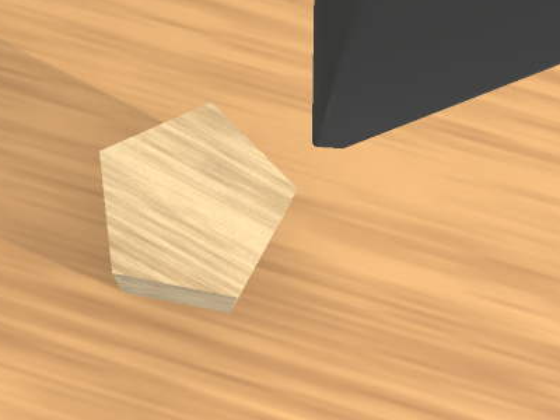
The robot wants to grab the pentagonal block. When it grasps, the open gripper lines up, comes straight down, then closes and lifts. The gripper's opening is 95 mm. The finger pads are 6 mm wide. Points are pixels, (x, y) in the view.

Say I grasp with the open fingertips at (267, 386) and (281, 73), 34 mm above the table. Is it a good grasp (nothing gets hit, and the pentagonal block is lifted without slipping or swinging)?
No
